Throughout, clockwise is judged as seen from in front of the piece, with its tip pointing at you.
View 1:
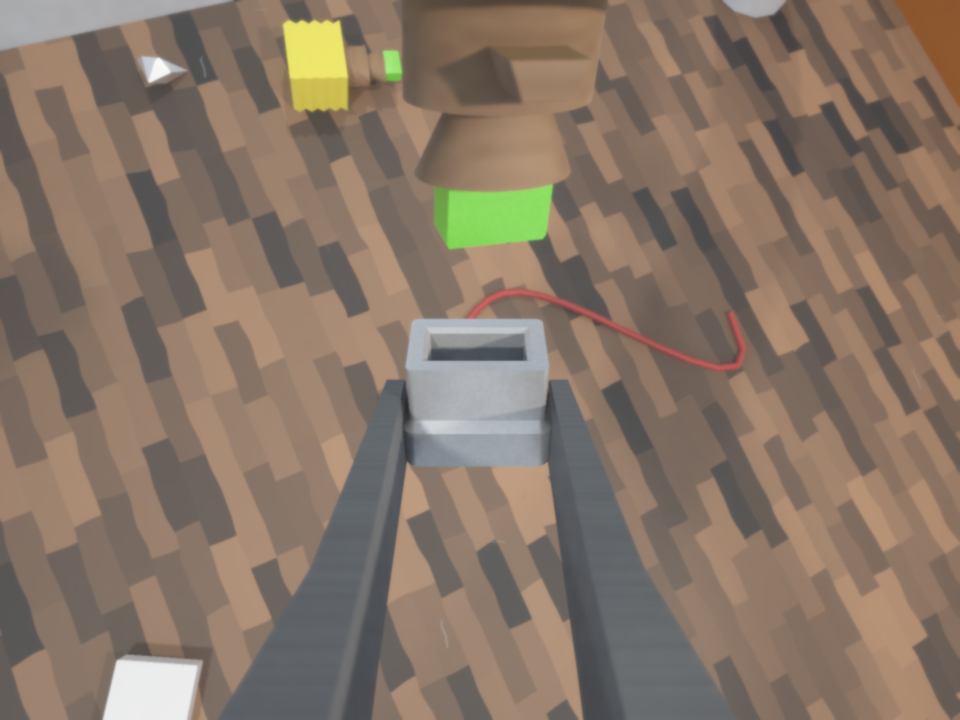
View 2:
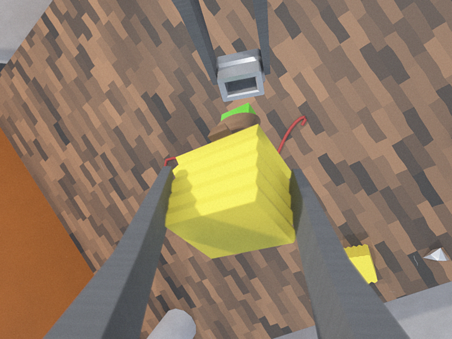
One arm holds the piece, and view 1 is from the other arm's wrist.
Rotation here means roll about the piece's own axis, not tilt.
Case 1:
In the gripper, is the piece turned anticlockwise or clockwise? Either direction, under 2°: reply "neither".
Clockwise
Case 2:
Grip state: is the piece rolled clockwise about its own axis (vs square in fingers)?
Yes
